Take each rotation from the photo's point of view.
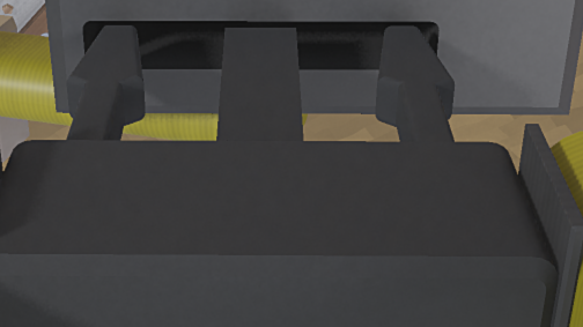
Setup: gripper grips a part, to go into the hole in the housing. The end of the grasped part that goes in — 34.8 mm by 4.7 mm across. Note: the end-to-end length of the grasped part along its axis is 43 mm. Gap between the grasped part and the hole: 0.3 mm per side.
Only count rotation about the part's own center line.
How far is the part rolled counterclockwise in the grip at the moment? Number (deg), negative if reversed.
0
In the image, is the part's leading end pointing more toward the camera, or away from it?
away
